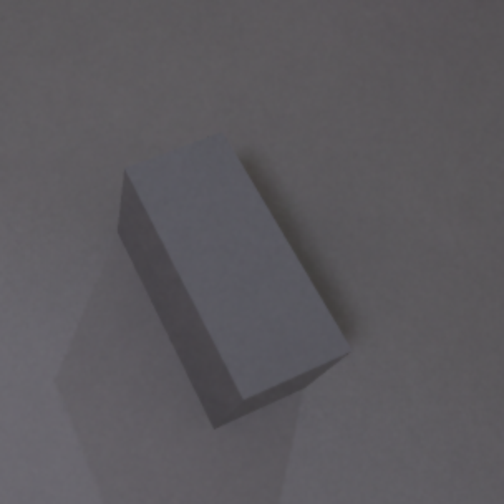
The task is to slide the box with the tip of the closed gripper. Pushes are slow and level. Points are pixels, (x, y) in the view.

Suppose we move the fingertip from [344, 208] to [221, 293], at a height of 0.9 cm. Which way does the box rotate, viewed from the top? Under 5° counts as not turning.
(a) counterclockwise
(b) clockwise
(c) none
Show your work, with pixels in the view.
In the view, it goes mostly left.
The center of mass is at [218, 282]. Projected to the push's height, it's at [210, 297].
The push's line passes through the center of mass.
Pushing left, through the center of mass, slides it with almost no turn.
Answer: c
